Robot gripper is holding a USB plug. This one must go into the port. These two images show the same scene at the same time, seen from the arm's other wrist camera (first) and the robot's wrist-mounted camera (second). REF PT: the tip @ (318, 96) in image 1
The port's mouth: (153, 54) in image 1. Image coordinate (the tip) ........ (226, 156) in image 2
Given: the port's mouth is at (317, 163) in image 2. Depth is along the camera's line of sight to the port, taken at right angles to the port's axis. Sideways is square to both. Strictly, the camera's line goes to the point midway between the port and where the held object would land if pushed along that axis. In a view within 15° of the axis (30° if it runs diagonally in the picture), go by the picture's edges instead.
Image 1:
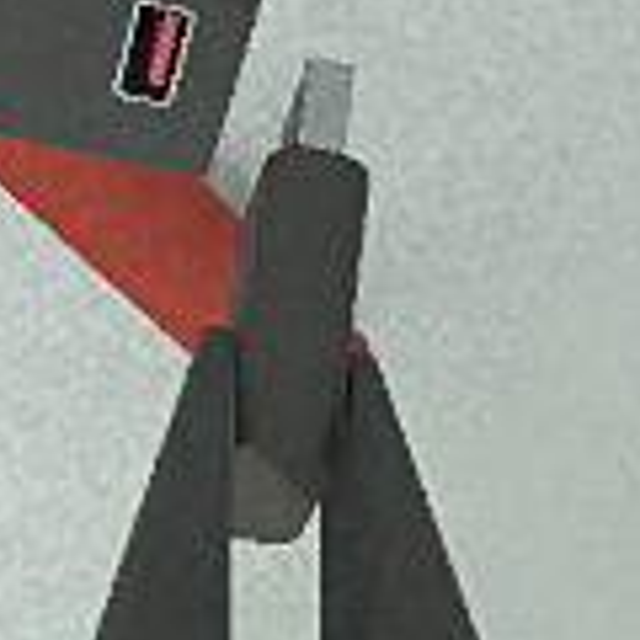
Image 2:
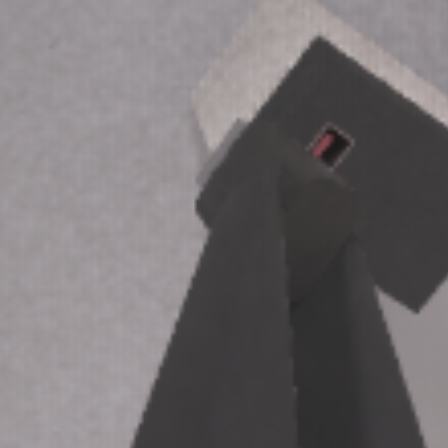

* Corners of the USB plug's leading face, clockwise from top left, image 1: (309, 53), (357, 64), (327, 137), (281, 127)
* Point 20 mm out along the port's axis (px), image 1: (132, 207)
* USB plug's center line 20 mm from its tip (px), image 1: (294, 274)
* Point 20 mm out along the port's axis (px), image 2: (343, 211)
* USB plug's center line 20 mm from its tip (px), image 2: (260, 192)
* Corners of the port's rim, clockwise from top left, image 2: (328, 125), (352, 141), (305, 201), (281, 185)
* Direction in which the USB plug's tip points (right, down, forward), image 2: [-0.28, -0.26, 0.93]
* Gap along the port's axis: 7 mm
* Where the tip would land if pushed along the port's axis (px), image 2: (220, 141)
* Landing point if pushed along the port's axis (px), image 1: (322, 46)
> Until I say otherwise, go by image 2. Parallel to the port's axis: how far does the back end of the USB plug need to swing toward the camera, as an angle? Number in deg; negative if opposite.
-3
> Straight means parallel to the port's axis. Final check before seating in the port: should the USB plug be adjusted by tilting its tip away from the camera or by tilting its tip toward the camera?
It should be adjusted by tilting its tip 3° toward the camera.
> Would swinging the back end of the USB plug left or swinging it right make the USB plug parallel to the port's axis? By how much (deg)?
8 degrees left
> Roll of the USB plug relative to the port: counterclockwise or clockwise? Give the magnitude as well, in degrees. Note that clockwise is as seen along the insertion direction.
0 degrees
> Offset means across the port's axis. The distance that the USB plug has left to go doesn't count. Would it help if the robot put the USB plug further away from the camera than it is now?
Yes
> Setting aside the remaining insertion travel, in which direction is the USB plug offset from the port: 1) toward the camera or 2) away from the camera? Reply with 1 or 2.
1
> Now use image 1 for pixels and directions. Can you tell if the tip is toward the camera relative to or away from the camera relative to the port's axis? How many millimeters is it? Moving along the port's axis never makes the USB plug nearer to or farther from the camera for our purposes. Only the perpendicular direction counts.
4 mm toward
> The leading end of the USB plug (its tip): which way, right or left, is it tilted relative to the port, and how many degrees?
Right, 2°
